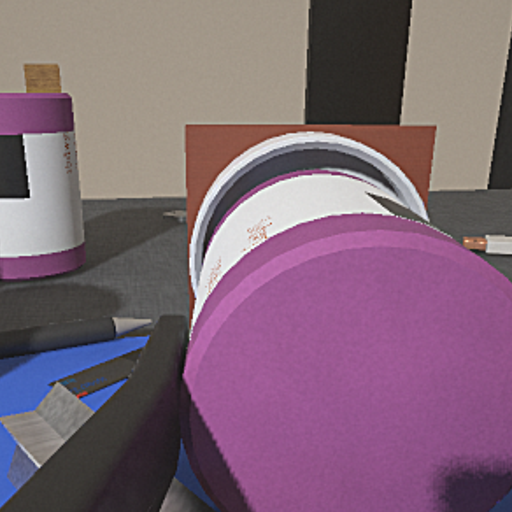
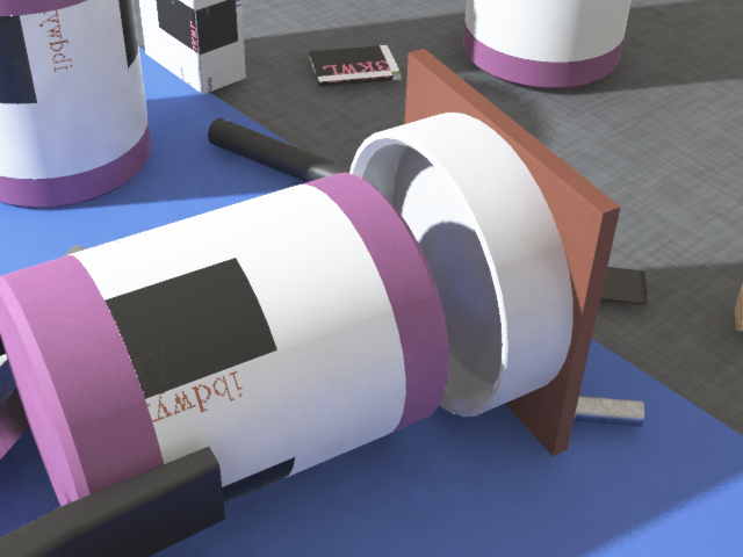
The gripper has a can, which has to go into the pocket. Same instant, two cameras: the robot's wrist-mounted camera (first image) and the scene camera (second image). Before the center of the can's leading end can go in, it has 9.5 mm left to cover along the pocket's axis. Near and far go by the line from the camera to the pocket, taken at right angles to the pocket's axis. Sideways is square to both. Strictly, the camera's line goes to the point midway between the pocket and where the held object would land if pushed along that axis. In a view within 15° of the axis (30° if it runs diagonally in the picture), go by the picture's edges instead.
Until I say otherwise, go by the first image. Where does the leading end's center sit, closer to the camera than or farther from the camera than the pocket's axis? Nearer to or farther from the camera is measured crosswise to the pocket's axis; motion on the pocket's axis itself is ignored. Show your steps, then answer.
The first image: leading end at [310, 281], pocket at [310, 264]
The second image: leading end at [382, 295], pocket at [418, 276]
Let g be the gap along the axis, d the offset away from the first image's camera, and s the offset to the right in the first image
s ≈ -2.0 mm
In the first image it looks 4.6 mm out along the axis: 0.27 g + 0.96 d + 0.02 s = 4.6
In the second image it looks 9.7 mm out along the axis: 0.9 g + 0.16 d - 0.4 s = 9.7
Solving: g = 9.5 mm, d = 2.2 mm
Final answer: farther
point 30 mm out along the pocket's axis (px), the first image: [323, 293]
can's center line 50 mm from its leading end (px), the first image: [335, 345]
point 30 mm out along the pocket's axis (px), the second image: [309, 316]
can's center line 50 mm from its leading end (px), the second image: [191, 364]
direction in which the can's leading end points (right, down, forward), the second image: [0.86, -0.31, 0.40]
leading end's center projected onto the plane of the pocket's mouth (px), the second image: [415, 283]
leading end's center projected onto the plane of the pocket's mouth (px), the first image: [307, 273]
